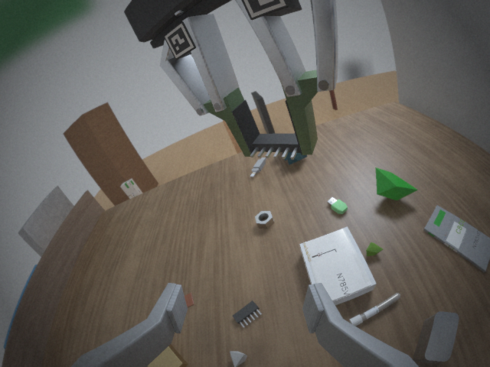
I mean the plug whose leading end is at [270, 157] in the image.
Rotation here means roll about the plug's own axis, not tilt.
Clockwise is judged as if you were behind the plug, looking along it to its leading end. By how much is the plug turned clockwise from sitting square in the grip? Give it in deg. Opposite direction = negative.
-4
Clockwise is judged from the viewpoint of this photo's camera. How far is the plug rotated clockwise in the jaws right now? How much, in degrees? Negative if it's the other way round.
+4
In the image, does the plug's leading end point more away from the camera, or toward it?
Toward
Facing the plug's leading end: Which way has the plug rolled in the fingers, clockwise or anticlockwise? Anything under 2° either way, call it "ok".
Clockwise
